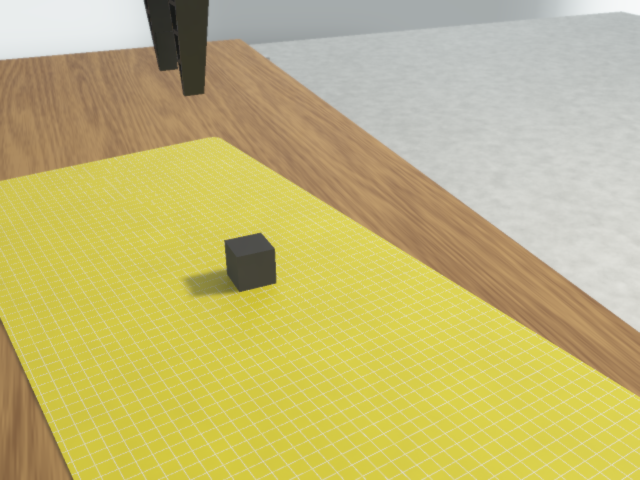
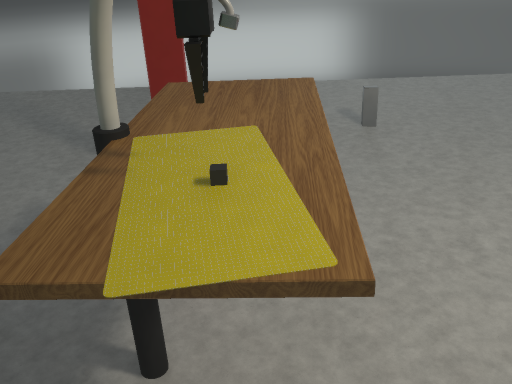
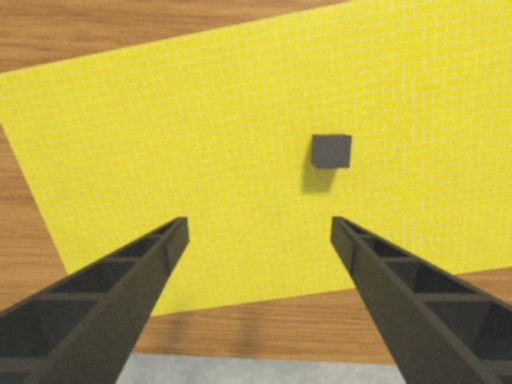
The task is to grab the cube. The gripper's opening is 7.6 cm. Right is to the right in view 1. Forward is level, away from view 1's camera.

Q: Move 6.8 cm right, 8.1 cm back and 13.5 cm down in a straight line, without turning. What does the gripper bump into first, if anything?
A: The cube
